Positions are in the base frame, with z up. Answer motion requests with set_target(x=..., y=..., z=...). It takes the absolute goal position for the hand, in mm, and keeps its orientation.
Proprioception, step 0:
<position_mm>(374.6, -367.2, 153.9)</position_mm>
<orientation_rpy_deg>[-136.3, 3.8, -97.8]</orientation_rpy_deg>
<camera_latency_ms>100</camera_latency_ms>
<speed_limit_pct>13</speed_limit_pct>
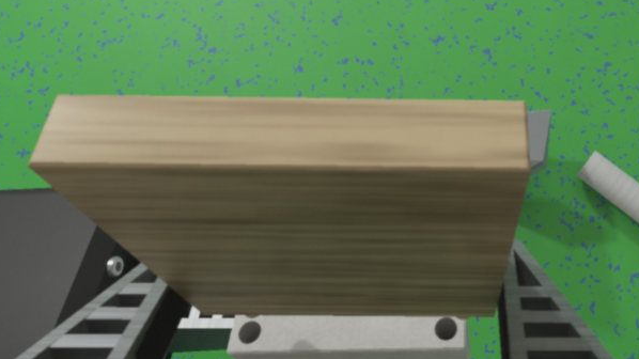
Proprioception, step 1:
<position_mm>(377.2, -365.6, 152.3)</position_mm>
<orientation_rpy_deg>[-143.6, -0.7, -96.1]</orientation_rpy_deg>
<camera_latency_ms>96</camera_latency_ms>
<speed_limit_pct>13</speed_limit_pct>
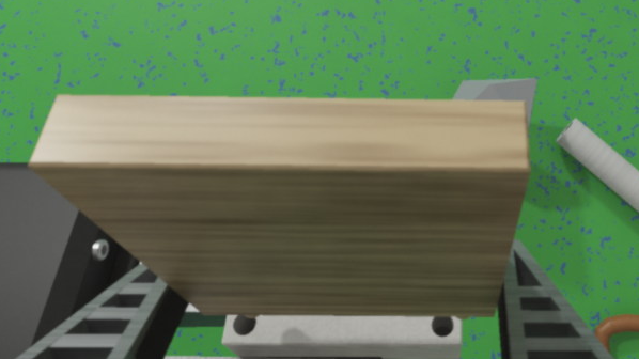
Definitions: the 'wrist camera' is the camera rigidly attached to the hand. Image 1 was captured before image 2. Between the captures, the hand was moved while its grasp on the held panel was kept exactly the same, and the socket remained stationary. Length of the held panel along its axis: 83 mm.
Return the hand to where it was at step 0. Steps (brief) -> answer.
Now at (377.2, -365.6, 152.3)
Move by (-2.6, -1.6, 1.6)
x: 377.2 - 2.6 = 374.6
y: -365.6 - 1.6 = -367.2
z: 152.3 + 1.6 = 153.9
=> set_target(x=374.6, y=-367.2, z=153.9)
